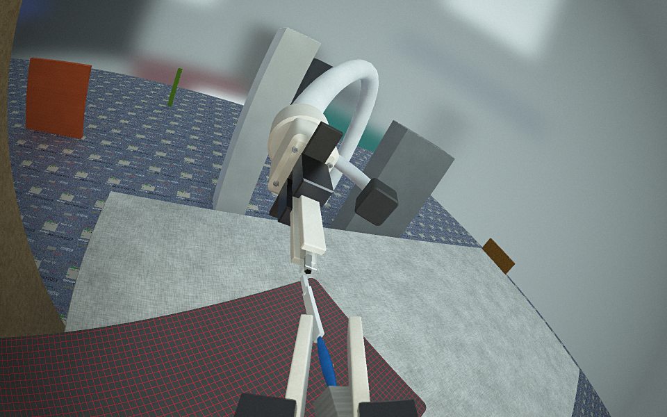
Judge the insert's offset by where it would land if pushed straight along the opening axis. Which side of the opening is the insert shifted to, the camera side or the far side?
The far side, 4.1 mm.
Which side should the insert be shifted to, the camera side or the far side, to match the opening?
The camera side, 4.1 mm.
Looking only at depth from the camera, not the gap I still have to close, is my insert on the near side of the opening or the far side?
It's on the far side.
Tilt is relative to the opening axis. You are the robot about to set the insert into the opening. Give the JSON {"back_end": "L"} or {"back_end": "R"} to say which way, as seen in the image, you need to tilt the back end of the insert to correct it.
{"back_end": "L"}
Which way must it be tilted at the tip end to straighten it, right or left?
right
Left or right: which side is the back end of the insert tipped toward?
Right
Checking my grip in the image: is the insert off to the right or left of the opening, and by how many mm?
Left, 2.2 mm
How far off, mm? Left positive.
2.2 mm
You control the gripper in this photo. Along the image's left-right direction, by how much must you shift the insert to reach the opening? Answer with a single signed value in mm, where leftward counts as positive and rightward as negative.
-2.2 mm
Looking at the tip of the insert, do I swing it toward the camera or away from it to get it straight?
Toward
